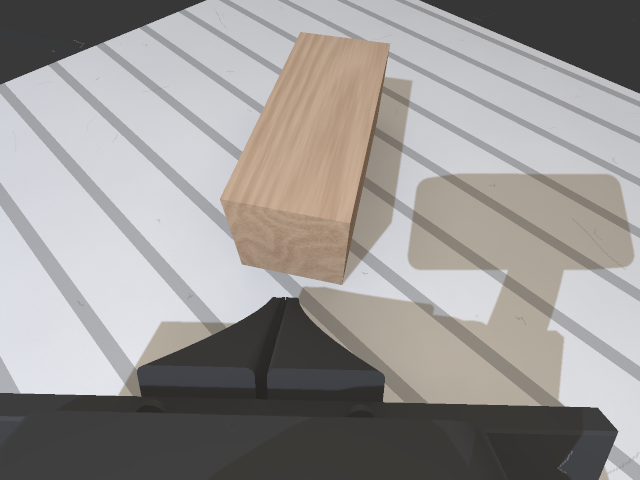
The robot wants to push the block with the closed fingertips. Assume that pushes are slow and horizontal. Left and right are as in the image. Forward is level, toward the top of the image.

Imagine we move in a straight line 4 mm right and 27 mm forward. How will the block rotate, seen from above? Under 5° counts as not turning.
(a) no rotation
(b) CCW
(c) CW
a
